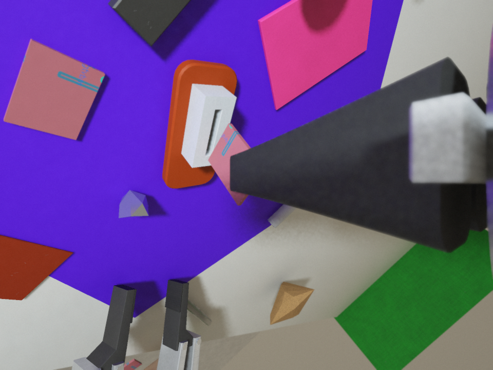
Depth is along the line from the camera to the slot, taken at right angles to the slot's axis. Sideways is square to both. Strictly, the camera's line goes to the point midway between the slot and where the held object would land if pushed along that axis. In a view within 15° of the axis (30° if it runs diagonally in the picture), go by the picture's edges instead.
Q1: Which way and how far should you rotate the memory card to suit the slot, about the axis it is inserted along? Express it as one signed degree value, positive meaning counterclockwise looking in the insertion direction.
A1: +10°
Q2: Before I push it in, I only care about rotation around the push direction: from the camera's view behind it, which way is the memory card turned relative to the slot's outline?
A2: Clockwise
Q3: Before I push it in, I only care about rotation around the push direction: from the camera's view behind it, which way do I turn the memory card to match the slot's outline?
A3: Counterclockwise
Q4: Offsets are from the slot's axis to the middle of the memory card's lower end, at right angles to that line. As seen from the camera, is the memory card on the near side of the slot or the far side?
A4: far
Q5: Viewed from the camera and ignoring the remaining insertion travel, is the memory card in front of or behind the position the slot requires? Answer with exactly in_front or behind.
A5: behind
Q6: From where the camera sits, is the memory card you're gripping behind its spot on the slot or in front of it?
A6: Behind
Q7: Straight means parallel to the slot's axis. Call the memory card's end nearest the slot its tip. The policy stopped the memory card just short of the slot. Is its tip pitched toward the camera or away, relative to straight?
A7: Its tip is pitched toward the camera.
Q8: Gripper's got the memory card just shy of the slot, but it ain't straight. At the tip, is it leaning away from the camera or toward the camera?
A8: Toward
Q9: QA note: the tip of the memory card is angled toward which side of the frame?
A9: Right
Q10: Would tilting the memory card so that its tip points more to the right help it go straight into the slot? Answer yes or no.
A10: no
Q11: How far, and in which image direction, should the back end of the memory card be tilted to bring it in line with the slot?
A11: 6° to the right
